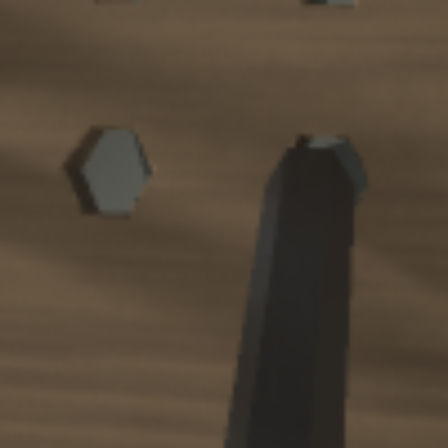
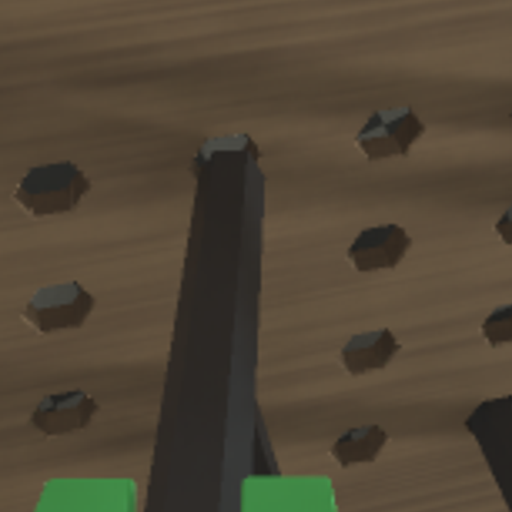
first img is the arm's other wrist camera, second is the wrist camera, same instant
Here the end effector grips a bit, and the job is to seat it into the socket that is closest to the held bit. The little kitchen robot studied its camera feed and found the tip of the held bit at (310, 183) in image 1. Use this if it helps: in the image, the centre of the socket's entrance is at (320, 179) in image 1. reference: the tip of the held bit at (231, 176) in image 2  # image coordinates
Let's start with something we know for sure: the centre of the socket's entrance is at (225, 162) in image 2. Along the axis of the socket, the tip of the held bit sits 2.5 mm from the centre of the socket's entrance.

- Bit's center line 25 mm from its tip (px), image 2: (220, 284)
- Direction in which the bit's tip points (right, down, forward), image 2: [0.01, -0.17, 0.98]
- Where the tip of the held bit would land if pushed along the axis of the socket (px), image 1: (320, 183)
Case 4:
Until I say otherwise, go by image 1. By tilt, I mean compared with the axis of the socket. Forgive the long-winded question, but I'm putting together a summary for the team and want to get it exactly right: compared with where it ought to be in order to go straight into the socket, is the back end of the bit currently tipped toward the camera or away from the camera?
Toward
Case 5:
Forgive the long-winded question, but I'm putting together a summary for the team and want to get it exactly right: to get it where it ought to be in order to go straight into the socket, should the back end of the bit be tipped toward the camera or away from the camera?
Away
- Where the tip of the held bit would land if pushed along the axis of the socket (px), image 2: (225, 160)
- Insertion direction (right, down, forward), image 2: [-0.27, -0.51, 0.81]
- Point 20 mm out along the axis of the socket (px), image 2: (279, 307)
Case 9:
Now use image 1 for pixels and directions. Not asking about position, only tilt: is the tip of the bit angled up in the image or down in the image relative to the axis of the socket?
Up
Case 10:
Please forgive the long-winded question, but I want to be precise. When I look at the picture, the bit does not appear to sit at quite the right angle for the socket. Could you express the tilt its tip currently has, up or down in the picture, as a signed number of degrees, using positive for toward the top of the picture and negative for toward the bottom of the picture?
+22°
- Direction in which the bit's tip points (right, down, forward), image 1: [0.01, -0.17, 0.98]
